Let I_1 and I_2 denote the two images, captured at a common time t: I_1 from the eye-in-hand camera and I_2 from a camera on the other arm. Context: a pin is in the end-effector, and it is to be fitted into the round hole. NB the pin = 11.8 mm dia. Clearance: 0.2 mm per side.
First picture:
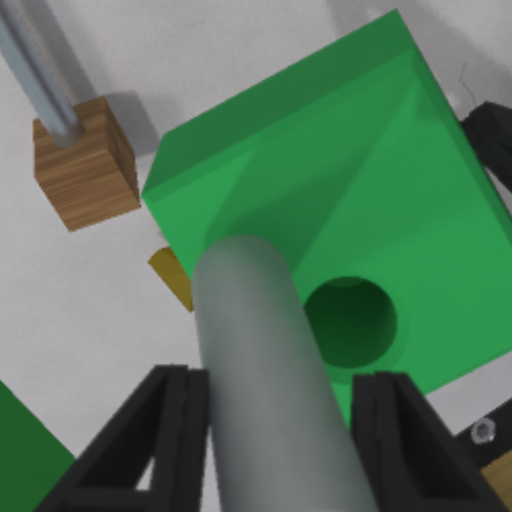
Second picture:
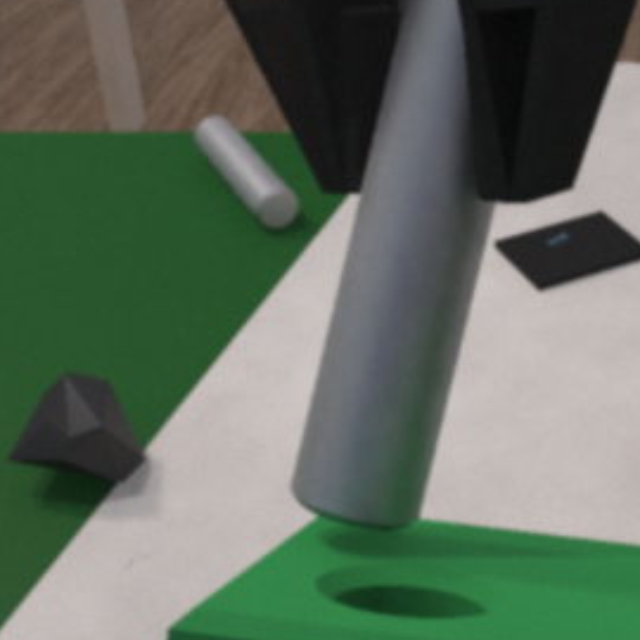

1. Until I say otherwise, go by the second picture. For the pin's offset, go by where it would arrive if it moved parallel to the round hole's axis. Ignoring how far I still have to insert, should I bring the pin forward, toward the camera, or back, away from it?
I should bring it forward.
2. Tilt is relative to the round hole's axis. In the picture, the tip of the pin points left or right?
left
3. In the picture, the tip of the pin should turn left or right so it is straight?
right
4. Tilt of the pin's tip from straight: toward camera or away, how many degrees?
Away, 3°
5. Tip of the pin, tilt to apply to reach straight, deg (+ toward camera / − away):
3°
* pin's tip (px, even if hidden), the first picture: [239, 280]
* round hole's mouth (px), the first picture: [349, 328]
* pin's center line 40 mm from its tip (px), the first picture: [285, 463]
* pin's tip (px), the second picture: [352, 510]
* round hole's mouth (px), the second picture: [410, 589]
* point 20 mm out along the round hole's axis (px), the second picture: [432, 332]
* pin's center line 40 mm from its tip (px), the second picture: [459, 70]
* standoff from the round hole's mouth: 3 mm
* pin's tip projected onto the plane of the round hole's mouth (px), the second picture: [350, 541]
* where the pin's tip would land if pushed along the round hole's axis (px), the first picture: [241, 270]
